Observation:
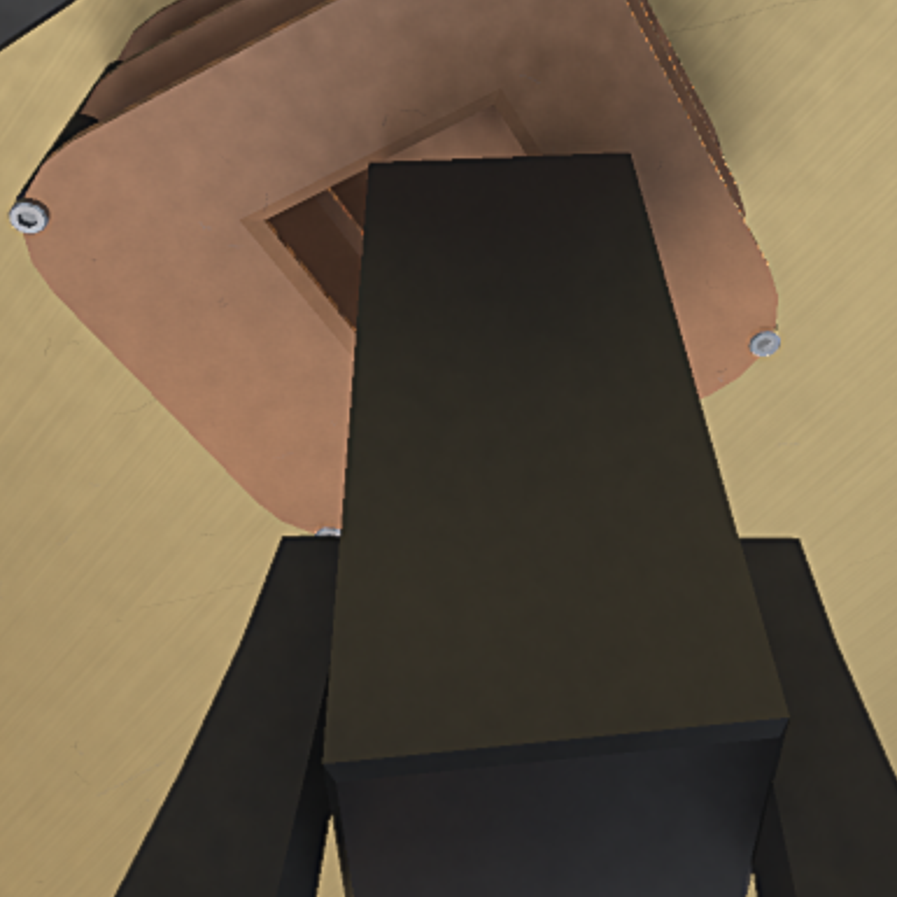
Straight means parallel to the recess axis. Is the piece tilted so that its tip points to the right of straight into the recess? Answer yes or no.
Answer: no

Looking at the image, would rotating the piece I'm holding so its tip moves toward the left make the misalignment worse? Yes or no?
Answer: Yes

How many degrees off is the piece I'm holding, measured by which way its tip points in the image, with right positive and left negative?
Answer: -2°

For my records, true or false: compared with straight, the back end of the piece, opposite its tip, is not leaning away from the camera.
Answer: False

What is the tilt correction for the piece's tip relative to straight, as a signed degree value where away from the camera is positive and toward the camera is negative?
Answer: +4°

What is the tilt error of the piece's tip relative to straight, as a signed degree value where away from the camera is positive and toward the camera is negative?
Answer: -4°

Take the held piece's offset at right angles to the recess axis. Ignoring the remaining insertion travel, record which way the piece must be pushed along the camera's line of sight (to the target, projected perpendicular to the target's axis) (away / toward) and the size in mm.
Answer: Away, 3.7 mm

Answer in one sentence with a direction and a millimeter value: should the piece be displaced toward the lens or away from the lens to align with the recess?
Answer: It should be displaced 3.7 mm away from the lens.

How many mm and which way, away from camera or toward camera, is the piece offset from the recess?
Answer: 3.7 mm toward the camera.

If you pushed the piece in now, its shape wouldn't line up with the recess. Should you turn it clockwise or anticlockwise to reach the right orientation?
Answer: Turn it anticlockwise.

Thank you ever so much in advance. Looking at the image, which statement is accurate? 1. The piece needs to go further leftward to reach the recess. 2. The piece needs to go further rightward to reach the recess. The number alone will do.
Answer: 1

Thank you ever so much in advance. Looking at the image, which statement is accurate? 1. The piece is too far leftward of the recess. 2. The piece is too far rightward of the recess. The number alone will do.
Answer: 2

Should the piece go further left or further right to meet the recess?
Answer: left
